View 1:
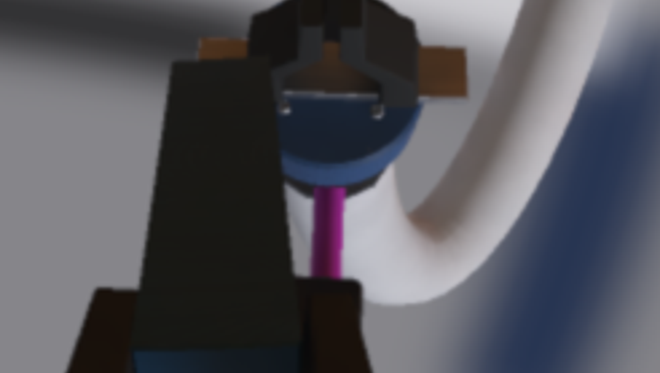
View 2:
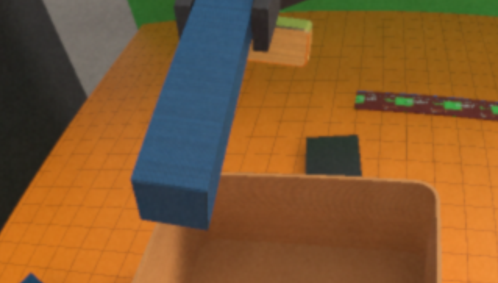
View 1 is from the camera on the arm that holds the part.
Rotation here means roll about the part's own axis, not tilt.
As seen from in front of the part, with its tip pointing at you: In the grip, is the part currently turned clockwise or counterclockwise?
clockwise

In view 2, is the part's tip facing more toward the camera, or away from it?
toward

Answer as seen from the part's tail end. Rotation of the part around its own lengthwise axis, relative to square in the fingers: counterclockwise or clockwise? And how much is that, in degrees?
counterclockwise, 5°

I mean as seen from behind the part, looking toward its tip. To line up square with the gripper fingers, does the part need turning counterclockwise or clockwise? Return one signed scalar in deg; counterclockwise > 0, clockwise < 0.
-5
